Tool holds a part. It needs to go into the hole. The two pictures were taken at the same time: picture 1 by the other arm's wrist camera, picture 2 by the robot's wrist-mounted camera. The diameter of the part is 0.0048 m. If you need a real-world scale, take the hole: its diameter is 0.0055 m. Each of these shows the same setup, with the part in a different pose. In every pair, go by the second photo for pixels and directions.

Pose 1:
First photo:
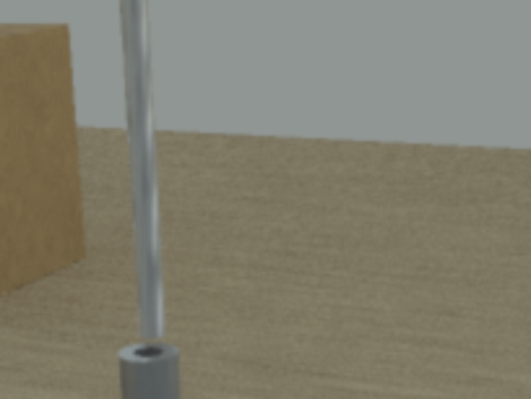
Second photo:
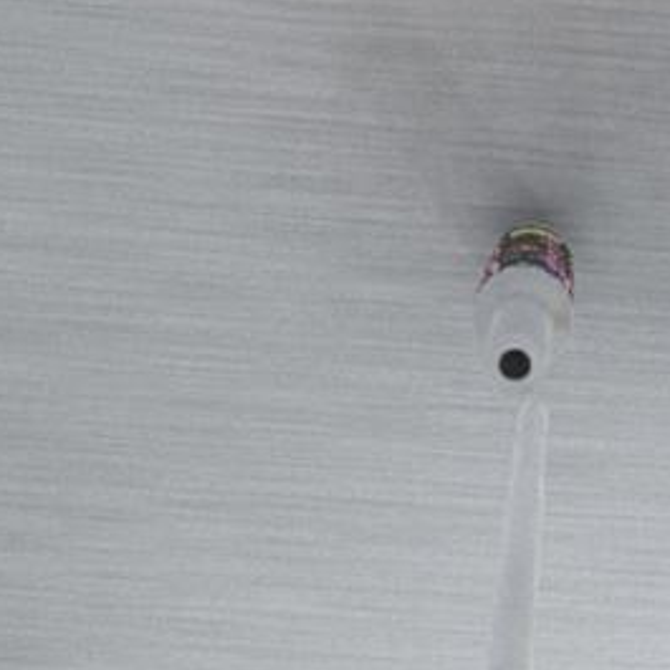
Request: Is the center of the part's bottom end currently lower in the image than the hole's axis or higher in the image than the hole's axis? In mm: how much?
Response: lower, 8.1 mm
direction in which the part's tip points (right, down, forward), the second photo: [-0.02, -0.26, 0.96]

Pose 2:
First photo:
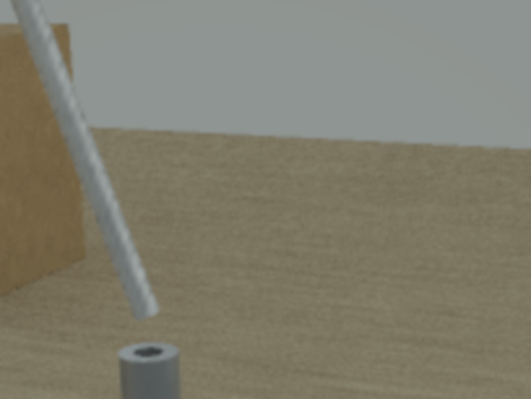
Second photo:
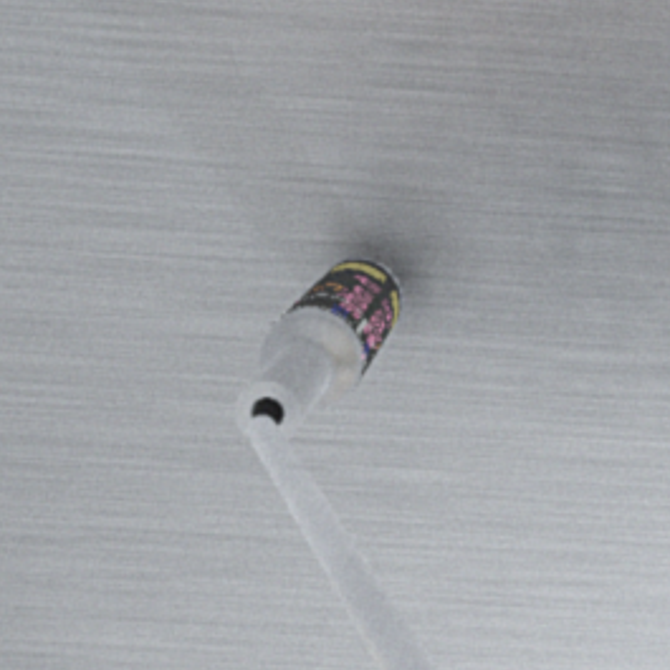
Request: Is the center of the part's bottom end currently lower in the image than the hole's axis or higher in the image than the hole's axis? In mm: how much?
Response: lower, 1.1 mm
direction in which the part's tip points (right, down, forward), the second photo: [-0.36, -0.24, 0.90]

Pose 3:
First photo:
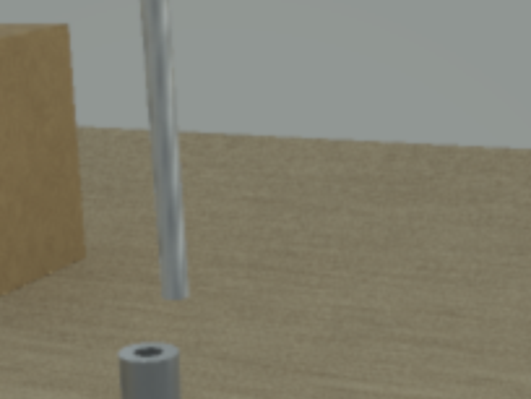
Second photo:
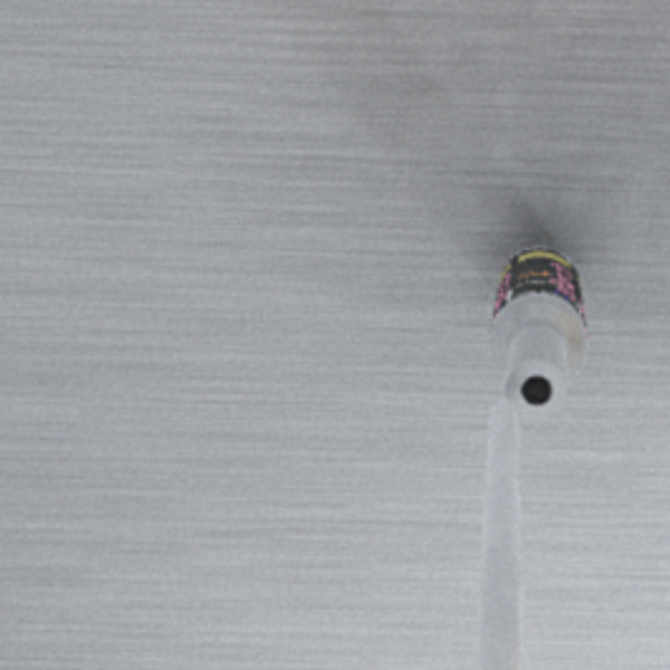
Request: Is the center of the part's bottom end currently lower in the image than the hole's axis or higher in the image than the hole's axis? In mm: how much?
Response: lower, 1.4 mm
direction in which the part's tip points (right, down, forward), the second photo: [-0.05, -0.26, 0.96]

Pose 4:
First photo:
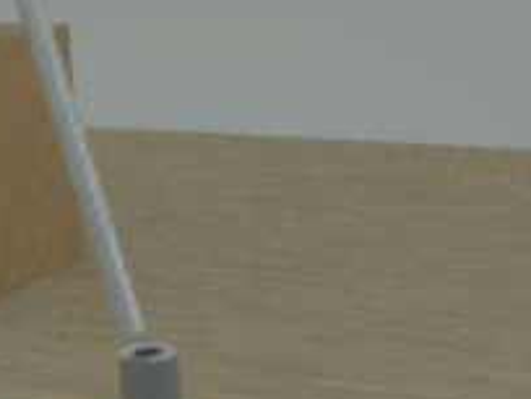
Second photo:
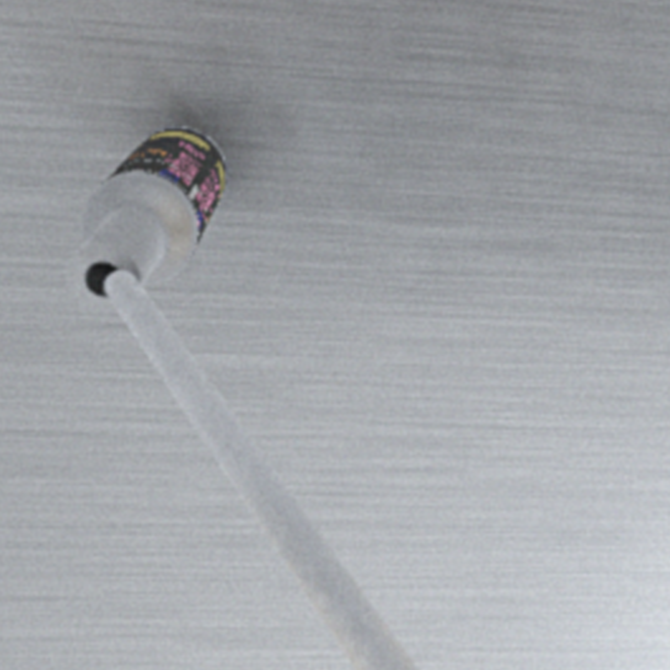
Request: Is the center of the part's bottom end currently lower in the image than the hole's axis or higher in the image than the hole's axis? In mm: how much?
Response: lower, 0.3 mm
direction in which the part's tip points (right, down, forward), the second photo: [-0.49, -0.42, 0.76]

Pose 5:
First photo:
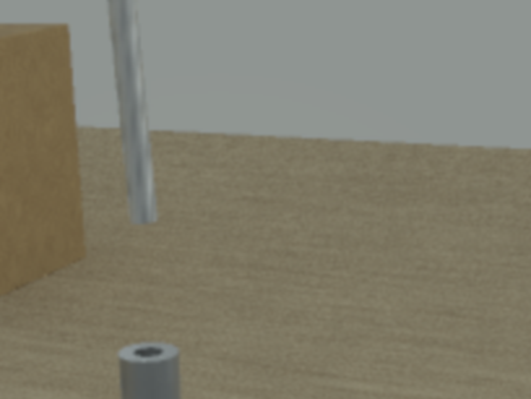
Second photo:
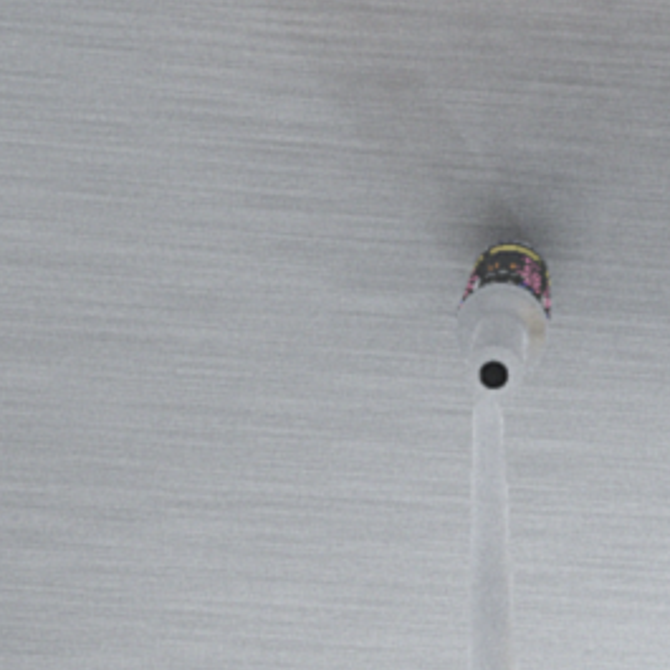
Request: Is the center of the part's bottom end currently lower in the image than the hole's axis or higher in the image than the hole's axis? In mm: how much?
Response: lower, 1.1 mm
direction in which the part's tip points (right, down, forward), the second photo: [-0.08, -0.26, 0.96]
